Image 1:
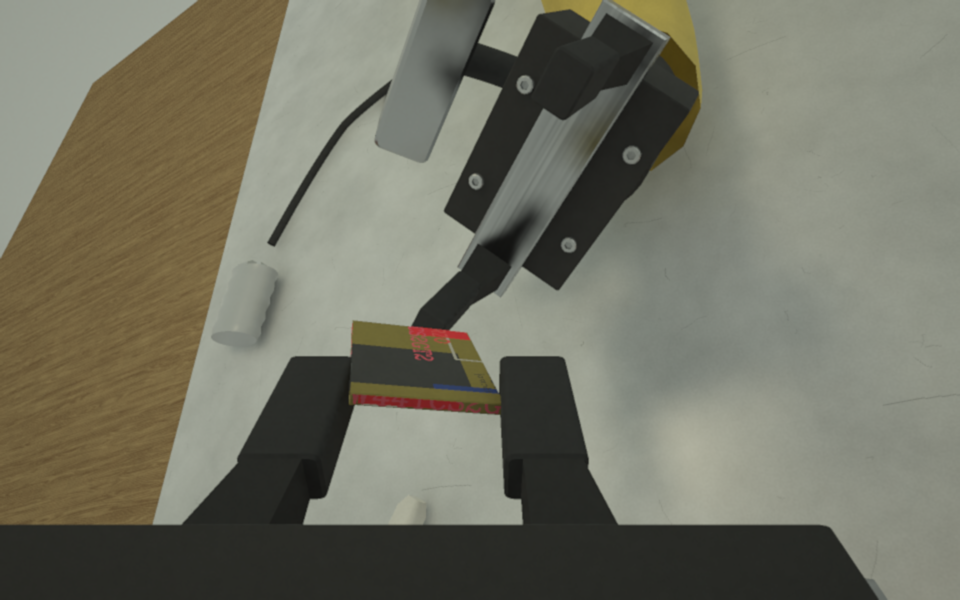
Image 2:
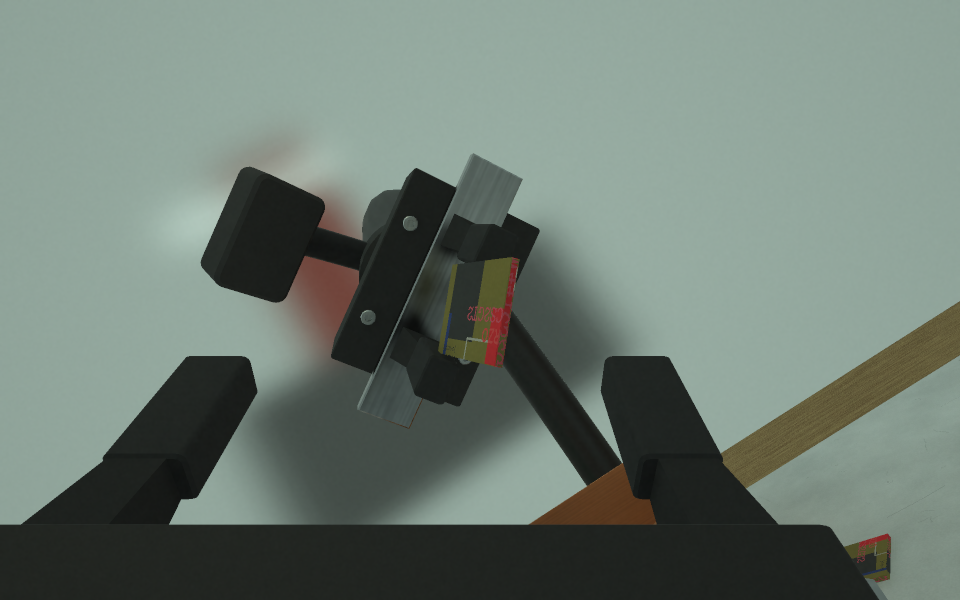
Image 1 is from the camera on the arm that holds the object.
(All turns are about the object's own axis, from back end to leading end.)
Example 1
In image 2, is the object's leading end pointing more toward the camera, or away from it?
Toward

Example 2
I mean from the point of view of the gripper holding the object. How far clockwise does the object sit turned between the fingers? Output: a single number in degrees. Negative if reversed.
11

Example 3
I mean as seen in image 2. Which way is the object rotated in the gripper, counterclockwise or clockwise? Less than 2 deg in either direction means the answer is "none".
Counterclockwise

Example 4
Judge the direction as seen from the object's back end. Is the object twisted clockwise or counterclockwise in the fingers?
Clockwise

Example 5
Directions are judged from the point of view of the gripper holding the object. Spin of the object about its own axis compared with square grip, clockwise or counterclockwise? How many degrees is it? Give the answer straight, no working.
11 deg clockwise
